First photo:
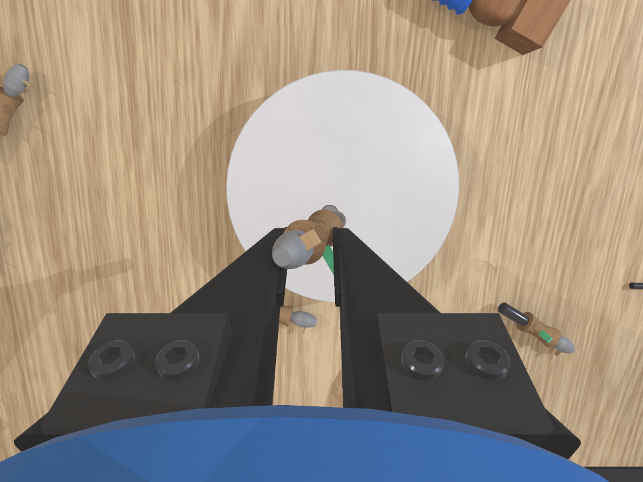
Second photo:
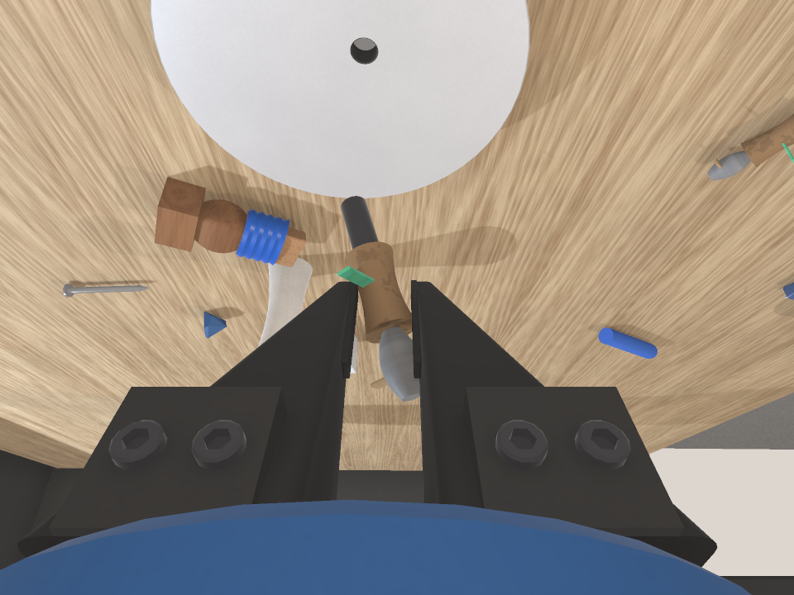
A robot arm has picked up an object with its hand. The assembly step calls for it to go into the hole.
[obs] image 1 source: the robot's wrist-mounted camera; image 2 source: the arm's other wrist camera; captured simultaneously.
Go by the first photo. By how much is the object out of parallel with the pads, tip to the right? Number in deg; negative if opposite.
16

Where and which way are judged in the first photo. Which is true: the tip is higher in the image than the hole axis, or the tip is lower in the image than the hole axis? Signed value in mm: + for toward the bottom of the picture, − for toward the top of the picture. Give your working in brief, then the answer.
Tip at (336, 220), hole at (329, 213)
Gap along the axis ≈ 47.7 mm
Pushed straight in, it lands at (332, 197)
Its miss has a component of 15.7 px toward the top of the picture
Scale that way ≈ 2.25 px/mm
Offset = 15.7 / 2.25 = 7.0 mm
Answer: -7.0

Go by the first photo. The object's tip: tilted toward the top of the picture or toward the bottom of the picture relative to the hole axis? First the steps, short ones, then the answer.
Tip at (336, 220)
30 mm back along its center line: (307, 239)
If it were straight, that would be at (341, 246)
The difference has a component of 5.8 px toward the top of the picture
At about 3.99 px/mm, that's 5.8 / 3.99 = 1.5 mm
Its back end leans asin(1.5 / 30) = 3° that way, so its tip points toward the bottom of the picture
Answer: Down

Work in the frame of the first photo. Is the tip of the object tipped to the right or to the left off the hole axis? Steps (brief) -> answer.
Tip at (336, 220)
30 mm back along its center line: (307, 239)
If it were straight, that would be at (341, 246)
The difference has a component of 33.8 px to the left
At about 4.14 px/mm, that's 33.8 / 4.14 = 8.2 mm
Its back end leans asin(8.2 / 30) = 16° that way, so its tip points to the right
Answer: Right
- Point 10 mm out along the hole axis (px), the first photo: (330, 217)
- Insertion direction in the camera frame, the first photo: [0.00, -0.26, 0.96]
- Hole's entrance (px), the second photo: (364, 51)
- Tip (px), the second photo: (353, 204)
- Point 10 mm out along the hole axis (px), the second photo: (362, 74)
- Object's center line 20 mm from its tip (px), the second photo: (375, 276)
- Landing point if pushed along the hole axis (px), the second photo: (361, 74)
